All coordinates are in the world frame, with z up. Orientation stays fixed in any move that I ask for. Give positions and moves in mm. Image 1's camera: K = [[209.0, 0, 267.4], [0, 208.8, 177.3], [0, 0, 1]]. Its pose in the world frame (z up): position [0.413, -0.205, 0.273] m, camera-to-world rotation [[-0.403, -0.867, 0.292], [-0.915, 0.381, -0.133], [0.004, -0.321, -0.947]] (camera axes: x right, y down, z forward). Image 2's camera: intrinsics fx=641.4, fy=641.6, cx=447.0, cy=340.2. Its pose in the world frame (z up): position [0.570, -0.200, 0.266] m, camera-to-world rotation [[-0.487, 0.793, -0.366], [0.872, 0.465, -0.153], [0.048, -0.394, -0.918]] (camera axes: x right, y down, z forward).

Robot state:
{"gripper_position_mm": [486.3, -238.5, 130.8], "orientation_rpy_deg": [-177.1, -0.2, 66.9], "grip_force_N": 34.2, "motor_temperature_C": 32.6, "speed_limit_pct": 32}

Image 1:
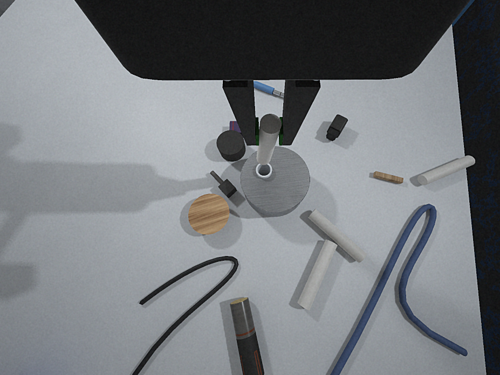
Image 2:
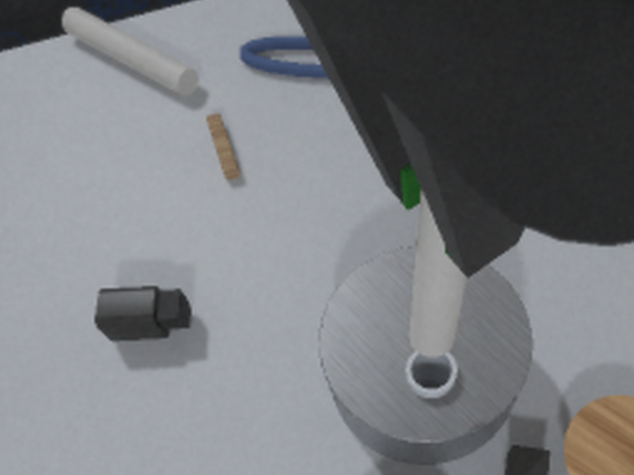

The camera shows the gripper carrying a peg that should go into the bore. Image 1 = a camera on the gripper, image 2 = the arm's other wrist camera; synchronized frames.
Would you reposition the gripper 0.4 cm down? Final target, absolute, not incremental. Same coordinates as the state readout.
[486.3, -238.5, 126.8]

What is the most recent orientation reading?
[-177.1, -0.2, 66.9]
